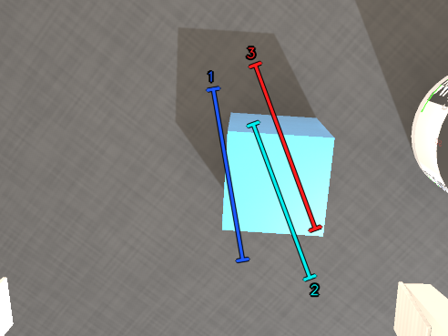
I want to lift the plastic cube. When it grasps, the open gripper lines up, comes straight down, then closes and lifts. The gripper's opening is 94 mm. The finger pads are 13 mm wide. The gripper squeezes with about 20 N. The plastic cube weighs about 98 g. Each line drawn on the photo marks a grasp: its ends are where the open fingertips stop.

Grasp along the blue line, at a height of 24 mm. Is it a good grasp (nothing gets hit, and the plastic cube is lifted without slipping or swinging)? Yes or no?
Yes
